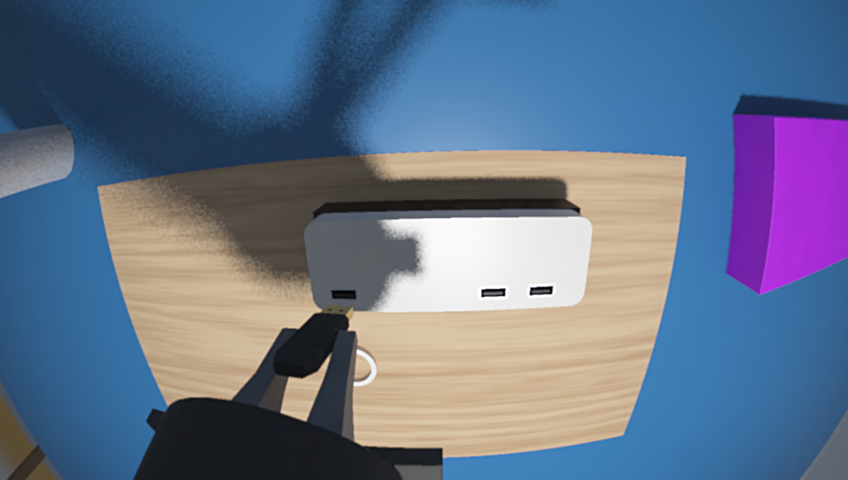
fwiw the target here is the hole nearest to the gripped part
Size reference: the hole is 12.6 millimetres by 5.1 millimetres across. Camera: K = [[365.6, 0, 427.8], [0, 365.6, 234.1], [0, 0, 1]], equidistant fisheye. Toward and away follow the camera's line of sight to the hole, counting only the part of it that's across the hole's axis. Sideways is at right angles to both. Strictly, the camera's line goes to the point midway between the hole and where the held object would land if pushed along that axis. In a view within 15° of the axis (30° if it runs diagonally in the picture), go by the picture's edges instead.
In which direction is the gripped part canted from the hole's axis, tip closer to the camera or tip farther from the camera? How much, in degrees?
4° farther
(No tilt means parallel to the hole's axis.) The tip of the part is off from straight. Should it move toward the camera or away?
toward
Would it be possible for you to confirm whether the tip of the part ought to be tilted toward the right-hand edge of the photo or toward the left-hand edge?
It ought to be tilted toward the left-hand edge.
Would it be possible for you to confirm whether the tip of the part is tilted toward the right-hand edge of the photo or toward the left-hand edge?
It is tilted toward the right-hand edge.
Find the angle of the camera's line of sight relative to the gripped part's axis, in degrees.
29
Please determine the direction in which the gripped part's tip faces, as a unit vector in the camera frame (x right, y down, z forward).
[0.09, -0.17, 0.98]
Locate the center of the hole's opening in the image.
[343, 294]
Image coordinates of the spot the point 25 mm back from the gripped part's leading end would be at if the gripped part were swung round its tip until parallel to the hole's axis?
[325, 341]
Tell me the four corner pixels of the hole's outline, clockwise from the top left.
[330, 289], [355, 289], [356, 299], [332, 299]
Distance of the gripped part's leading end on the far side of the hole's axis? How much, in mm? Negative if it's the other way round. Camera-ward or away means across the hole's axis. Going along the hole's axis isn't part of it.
-4.2
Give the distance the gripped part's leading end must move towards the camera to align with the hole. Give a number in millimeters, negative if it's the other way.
-4.2
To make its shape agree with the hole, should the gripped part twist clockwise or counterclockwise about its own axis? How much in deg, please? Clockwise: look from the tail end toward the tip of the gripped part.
0°
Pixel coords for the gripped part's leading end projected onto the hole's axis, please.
[333, 315]
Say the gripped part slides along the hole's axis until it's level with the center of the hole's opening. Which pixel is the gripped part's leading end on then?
[350, 289]
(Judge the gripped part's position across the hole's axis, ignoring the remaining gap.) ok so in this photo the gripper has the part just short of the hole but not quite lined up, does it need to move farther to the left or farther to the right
farther to the left
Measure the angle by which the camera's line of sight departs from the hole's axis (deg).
30
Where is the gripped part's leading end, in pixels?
[340, 310]
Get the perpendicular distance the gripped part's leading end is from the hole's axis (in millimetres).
4.6
